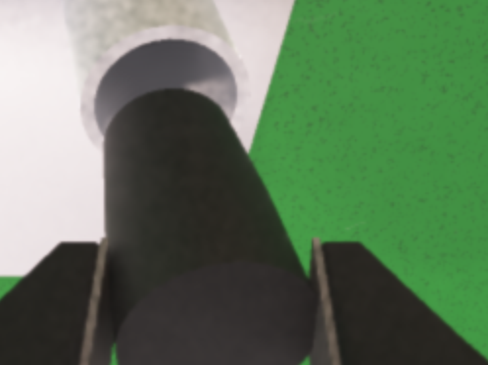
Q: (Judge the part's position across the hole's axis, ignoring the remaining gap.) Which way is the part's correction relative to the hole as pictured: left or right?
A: Right
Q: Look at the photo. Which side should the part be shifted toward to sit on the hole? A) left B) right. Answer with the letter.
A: B
